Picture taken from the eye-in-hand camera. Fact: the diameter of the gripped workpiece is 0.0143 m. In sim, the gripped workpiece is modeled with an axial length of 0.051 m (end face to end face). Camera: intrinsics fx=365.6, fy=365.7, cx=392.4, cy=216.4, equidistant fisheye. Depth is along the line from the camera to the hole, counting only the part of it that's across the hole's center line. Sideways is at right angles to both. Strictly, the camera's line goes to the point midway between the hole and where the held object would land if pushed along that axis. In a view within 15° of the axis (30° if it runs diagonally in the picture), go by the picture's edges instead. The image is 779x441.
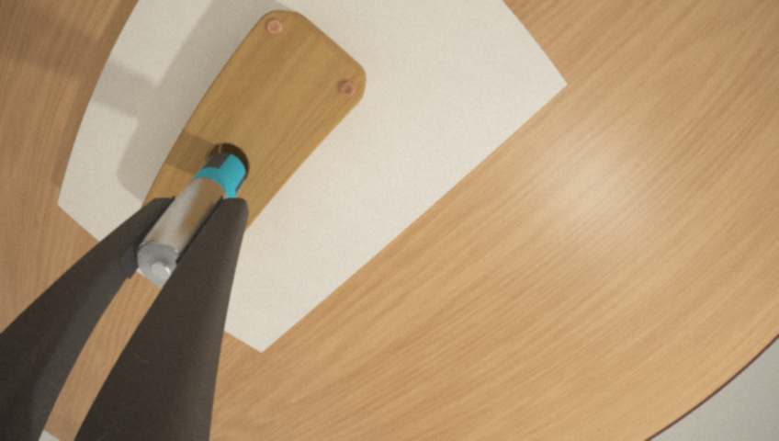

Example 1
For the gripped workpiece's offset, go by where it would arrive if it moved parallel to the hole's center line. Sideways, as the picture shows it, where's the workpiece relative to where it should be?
Too far right

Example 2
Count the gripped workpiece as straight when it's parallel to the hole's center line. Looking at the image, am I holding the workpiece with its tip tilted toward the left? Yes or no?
Yes

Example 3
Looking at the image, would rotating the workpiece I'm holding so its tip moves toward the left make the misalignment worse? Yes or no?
Yes

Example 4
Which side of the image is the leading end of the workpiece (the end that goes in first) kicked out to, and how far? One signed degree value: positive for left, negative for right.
2°

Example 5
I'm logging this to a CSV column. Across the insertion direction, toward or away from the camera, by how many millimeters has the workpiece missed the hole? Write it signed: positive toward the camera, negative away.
-1.4

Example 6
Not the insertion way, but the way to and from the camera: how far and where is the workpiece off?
1.4 mm too far from the camera

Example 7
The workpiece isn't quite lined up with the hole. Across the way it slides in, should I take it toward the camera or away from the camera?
toward
